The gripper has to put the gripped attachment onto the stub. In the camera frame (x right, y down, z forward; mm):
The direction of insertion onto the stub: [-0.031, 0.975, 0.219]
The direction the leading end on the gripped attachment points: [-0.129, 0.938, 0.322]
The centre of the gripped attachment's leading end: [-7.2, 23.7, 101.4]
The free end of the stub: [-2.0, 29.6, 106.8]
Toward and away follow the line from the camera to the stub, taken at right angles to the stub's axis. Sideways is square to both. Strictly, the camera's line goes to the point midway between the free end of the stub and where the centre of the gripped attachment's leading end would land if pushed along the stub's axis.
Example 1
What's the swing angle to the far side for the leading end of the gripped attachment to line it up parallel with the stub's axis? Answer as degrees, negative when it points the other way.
-6.4
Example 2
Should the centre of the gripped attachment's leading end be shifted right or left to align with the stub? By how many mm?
5.5 mm right
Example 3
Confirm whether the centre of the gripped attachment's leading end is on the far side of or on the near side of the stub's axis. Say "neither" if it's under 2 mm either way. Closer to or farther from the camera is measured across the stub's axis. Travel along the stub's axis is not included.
Near side
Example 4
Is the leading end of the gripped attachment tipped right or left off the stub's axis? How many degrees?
5.5° left
